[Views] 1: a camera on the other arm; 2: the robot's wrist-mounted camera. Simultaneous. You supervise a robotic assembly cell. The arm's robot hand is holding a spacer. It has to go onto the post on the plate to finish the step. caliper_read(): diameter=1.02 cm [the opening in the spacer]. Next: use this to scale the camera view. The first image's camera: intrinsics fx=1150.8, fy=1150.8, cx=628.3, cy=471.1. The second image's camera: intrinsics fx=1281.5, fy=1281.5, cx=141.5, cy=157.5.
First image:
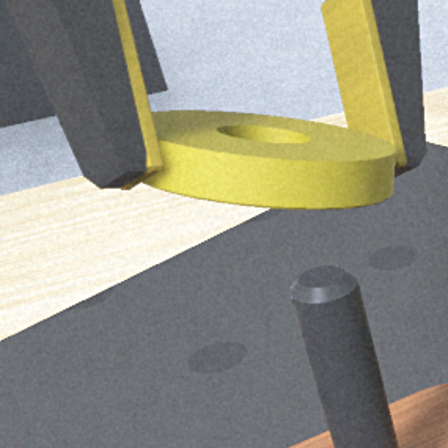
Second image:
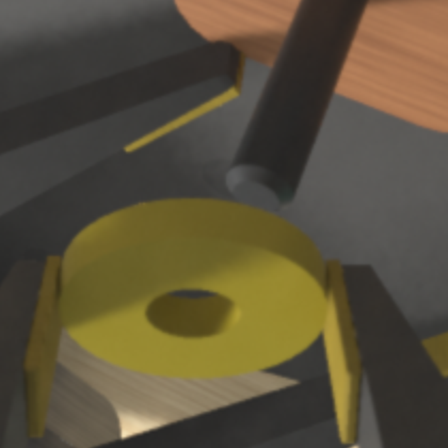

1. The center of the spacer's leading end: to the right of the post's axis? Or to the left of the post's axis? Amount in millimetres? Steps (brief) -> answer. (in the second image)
Leading end at (192, 273), post at (255, 197)
Gap along the axis ≈ 13.2 mm
Pushed straight on, it lands at (230, 182)
Its miss has a component of 28.7 px to the left
Scale that way ≈ 8.66 px/mm
Offset = 28.7 / 8.66 = 3.3 mm
Answer: Left, 3.3 mm

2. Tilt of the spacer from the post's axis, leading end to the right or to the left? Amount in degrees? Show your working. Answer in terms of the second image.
Leading end at (192, 273)
10 mm back along its center line: (192, 354)
If it were straight, that would be at (161, 349)
The difference has a component of 30.4 px to the right
At about 9.52 px/mm, that's 30.4 / 9.52 = 3.2 mm
Its rear end leans asin(3.2 / 10) = 19° that way, so its leading end points to the left
Answer: Left, 19°

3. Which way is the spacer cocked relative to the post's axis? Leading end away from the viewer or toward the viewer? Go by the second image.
Away

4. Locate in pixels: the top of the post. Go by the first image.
(321, 276)

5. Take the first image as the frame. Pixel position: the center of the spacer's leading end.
(263, 180)

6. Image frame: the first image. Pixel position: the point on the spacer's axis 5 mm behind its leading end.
(264, 135)

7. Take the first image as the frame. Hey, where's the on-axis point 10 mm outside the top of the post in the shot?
(300, 199)

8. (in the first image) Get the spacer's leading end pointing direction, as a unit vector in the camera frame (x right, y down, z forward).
[-0.14, 0.91, 0.39]

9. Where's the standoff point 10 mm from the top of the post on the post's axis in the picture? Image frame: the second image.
(228, 266)

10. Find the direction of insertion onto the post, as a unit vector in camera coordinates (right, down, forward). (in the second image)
[0.36, -0.75, 0.56]

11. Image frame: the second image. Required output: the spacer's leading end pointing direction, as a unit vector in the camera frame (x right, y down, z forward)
[0.03, -0.79, 0.62]

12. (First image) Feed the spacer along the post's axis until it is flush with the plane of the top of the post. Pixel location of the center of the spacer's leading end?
(293, 283)

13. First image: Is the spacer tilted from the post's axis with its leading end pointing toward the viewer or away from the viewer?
Toward

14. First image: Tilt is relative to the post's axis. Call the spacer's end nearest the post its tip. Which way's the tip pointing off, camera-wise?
Toward the camera.
